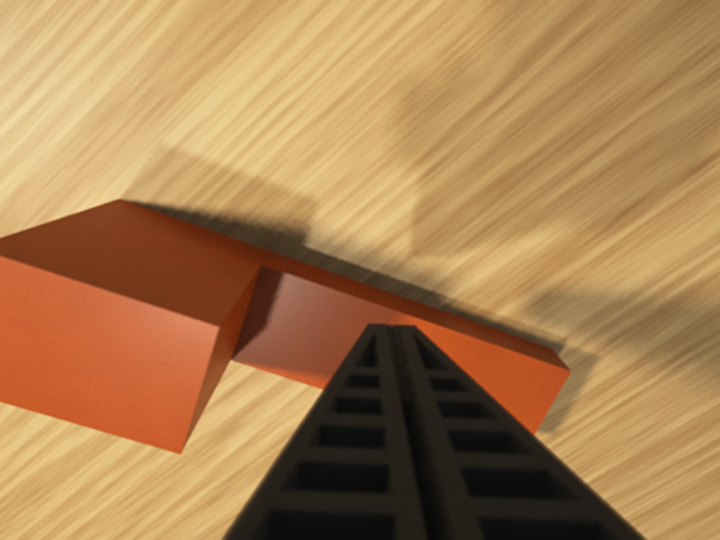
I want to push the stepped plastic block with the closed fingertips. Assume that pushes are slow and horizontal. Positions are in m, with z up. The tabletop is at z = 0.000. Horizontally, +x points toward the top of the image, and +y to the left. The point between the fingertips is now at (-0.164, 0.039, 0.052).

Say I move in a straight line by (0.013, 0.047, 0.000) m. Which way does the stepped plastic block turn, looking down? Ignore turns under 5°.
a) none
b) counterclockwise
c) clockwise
b

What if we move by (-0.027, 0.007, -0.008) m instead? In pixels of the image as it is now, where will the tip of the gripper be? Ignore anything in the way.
(362, 422)

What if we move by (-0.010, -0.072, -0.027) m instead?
(619, 334)

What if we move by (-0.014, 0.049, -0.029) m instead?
(226, 344)

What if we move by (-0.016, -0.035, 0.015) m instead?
(546, 440)

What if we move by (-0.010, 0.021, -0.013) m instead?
(309, 359)

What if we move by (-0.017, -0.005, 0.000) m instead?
(407, 407)
